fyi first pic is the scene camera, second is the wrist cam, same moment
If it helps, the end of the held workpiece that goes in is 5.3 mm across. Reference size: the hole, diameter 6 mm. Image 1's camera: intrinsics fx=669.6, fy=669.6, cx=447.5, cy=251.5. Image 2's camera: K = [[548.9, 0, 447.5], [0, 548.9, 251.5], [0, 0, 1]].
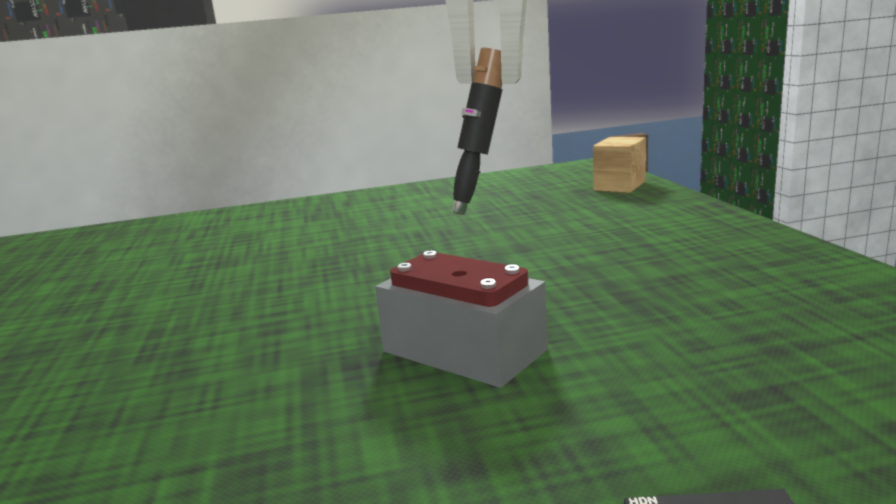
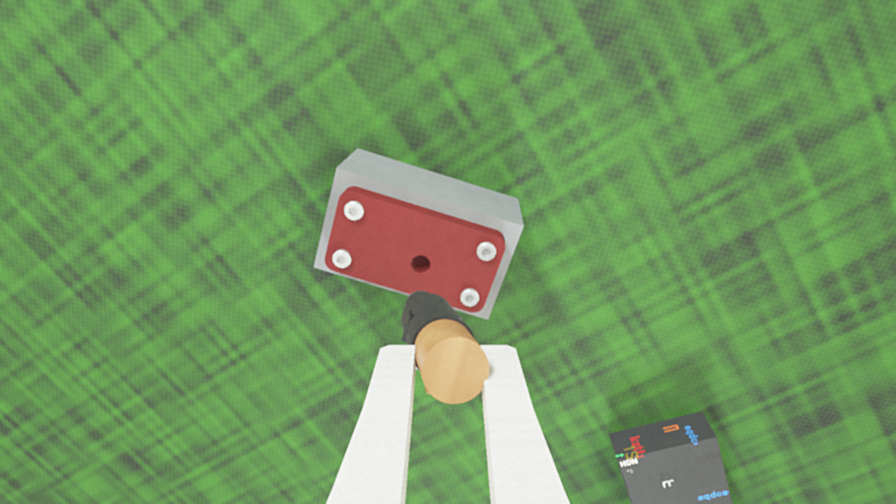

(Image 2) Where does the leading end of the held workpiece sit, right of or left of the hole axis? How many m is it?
right, 0.0016 m
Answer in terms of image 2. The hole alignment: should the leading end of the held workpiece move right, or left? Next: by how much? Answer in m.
left, 0.0016 m
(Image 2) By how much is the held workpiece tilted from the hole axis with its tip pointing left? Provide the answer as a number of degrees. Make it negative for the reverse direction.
8
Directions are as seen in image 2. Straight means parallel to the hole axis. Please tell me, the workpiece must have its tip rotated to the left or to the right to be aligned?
To the right.
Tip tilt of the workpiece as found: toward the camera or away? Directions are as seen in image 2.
As found, the tip is tilted 19° away from the camera.
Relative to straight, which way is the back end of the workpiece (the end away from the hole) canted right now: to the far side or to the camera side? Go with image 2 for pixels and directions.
Camera side
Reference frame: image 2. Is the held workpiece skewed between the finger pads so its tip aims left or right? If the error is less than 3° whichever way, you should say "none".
left
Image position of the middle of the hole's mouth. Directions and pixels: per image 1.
[459, 273]
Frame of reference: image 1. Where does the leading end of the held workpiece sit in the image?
[458, 214]
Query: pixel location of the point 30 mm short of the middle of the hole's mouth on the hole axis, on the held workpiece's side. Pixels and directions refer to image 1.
[453, 201]
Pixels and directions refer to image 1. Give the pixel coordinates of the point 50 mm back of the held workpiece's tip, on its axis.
[487, 85]
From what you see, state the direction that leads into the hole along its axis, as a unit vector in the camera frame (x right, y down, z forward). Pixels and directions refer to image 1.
[0.08, 0.94, 0.32]
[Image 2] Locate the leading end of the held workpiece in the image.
[417, 299]
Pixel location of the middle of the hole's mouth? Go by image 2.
[420, 264]
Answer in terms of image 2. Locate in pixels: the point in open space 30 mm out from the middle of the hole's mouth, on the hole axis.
[408, 308]
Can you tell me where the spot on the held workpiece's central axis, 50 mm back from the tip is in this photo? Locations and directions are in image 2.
[444, 349]
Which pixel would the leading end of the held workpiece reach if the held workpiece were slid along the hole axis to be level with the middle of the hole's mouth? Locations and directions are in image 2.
[426, 264]
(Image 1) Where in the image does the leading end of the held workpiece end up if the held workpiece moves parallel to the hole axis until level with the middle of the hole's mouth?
[463, 273]
